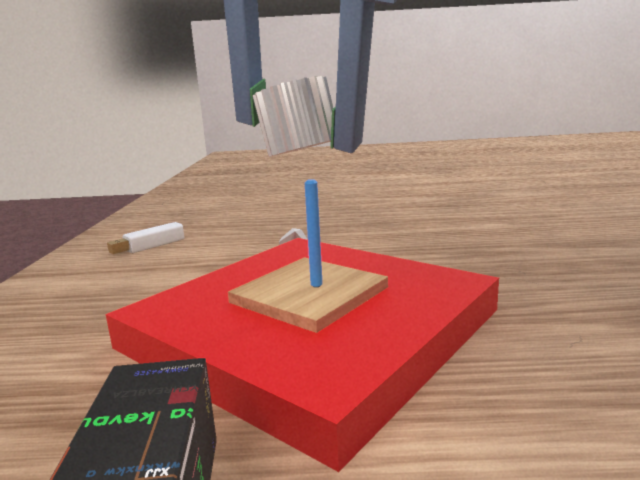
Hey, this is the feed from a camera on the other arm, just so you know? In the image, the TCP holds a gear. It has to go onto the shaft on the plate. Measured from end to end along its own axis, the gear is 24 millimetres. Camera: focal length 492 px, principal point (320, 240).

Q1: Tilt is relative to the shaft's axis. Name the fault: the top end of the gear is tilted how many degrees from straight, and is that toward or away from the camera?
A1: 8 degrees away from the camera

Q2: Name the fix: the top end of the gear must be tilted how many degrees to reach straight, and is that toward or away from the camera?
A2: 8 degrees toward the camera

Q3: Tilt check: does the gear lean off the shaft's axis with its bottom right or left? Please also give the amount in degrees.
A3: 11 deg right

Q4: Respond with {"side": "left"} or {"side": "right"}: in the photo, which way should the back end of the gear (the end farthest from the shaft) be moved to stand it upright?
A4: {"side": "right"}

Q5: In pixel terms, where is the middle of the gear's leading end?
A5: (304, 147)

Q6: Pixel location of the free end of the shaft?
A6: (310, 180)

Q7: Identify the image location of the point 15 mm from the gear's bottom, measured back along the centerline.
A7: (295, 109)

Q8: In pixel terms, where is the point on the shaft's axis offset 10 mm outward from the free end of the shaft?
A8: (309, 155)

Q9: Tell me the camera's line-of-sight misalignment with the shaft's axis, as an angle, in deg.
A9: 79

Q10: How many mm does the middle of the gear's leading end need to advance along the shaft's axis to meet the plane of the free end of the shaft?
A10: 13.0 mm

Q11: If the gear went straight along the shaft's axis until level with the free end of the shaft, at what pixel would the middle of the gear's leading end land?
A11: (306, 179)

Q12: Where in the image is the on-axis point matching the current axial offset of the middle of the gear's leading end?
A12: (308, 147)

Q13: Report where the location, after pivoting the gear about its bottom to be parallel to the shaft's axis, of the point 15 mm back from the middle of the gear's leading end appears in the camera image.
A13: (302, 108)
